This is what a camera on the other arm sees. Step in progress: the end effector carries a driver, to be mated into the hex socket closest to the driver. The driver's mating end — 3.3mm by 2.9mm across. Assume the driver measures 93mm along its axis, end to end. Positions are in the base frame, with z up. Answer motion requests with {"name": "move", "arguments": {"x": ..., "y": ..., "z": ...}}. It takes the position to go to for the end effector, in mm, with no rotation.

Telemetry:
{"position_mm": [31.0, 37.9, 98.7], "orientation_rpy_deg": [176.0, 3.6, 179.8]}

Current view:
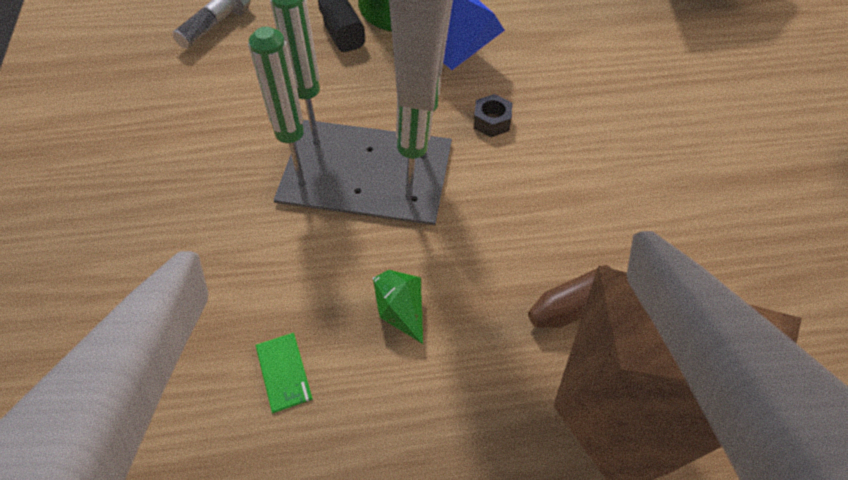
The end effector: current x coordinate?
31.0

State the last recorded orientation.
[176.0, 3.6, 179.8]
